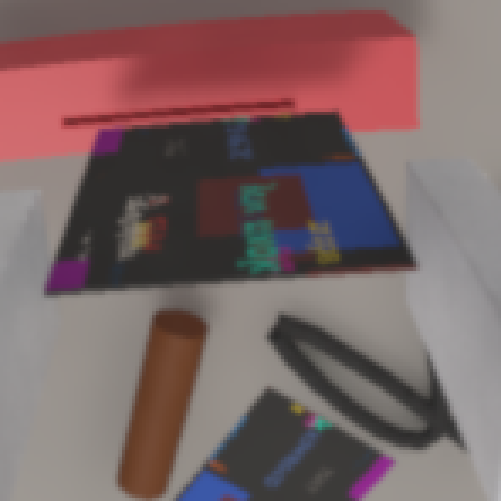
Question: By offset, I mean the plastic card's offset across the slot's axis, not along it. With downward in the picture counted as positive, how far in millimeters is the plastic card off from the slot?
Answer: -1 mm
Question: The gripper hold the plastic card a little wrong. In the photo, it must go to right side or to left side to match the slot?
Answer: Left side
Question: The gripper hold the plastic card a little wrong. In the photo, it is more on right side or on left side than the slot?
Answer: Right side
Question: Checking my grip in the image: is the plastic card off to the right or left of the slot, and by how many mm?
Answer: Right, 9 mm
